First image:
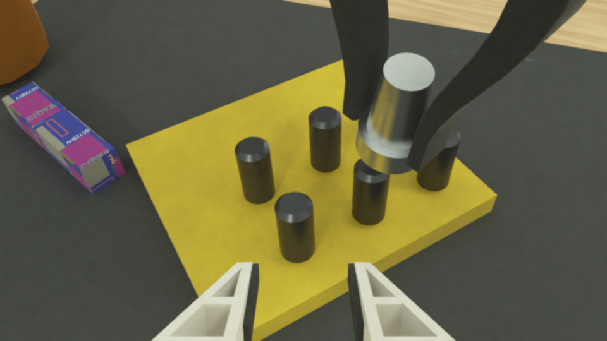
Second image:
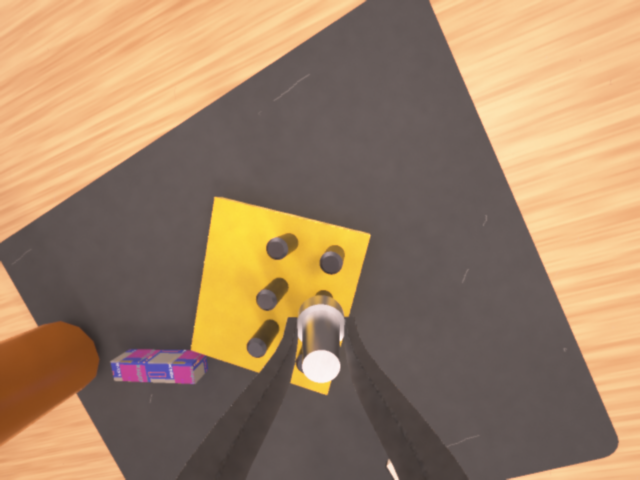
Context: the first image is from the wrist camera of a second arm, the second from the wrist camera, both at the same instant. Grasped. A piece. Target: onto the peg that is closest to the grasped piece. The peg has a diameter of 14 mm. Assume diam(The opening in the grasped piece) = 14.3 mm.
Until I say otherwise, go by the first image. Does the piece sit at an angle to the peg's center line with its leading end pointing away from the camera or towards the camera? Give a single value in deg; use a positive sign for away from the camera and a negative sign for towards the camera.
9
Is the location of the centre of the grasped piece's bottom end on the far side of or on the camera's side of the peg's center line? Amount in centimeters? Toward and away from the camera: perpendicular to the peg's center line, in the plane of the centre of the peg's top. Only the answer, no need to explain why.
Far side, 0.22 cm
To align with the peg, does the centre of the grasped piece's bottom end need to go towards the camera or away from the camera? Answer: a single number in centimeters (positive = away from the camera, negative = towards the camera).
-0.22
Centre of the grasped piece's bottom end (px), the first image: (391, 144)
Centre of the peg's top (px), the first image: (372, 165)
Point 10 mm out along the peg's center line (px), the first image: (374, 146)
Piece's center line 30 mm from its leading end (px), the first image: (404, 89)
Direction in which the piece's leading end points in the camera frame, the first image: [0.01, 0.53, 0.85]
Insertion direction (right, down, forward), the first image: [0.04, 0.66, 0.75]
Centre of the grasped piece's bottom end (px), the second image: (320, 316)
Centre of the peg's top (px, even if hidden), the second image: (317, 316)
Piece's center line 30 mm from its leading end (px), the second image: (321, 353)
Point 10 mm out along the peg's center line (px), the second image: (314, 324)
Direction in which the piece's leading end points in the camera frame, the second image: [0.00, -0.22, 0.97]
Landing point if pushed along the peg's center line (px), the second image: (323, 308)
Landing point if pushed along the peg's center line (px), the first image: (388, 162)
